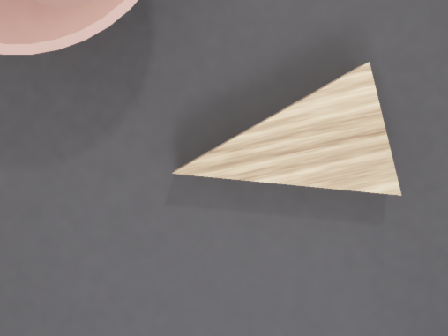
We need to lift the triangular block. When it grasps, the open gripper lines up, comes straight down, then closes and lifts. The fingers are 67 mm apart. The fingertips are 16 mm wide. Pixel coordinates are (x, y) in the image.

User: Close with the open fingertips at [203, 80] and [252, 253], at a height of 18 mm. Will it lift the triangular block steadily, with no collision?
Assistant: No.
